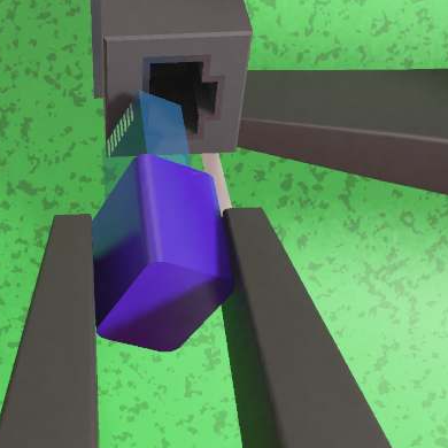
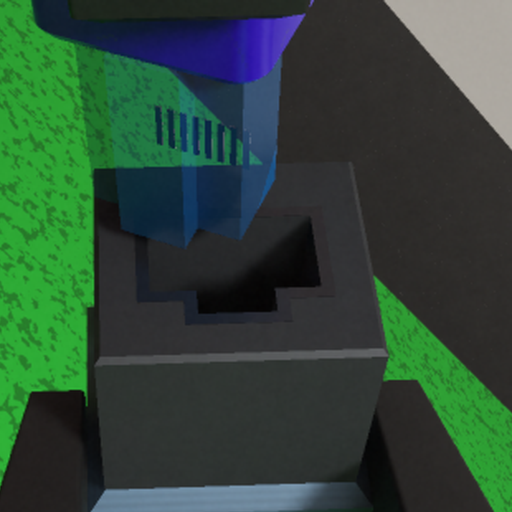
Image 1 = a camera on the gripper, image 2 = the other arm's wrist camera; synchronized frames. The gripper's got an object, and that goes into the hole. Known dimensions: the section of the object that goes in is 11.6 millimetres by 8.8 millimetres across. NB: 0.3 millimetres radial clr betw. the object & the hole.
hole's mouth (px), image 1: (174, 100)
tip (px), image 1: (139, 127)
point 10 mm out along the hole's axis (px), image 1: (181, 145)
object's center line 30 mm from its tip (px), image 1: (161, 292)
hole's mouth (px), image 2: (232, 253)
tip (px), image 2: (184, 190)
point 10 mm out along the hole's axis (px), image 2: (240, 141)
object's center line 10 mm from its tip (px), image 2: (180, 76)
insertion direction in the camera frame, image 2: [0.00, 0.53, 0.85]
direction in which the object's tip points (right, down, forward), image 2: [0.05, 0.51, 0.86]
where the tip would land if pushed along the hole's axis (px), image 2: (184, 206)
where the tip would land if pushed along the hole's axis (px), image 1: (139, 120)
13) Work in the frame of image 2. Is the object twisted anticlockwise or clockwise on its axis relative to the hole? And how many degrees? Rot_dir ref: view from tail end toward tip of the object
clockwise, 27 deg
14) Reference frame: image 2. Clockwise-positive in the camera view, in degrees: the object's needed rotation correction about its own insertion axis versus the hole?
-27°
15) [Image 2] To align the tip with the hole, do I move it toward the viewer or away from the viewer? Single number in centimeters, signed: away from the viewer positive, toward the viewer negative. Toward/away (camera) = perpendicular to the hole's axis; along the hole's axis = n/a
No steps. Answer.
-0.46
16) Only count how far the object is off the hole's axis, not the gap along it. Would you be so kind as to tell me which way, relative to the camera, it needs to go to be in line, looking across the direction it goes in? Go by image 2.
Toward the camera
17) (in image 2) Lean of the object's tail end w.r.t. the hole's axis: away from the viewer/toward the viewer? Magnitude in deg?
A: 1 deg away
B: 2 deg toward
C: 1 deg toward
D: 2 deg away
B
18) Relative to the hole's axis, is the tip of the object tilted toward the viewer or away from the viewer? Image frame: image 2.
away
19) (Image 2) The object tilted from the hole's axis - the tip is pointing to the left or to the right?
right
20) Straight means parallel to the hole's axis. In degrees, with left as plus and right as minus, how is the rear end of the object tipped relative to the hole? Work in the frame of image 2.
+2°
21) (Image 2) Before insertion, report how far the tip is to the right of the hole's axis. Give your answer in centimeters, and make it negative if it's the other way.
-0.37
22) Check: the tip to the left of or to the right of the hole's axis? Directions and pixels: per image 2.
left
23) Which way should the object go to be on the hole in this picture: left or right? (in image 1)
right
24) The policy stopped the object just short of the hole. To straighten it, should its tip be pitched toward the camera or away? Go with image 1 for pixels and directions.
Its tip should be pitched away from the camera.
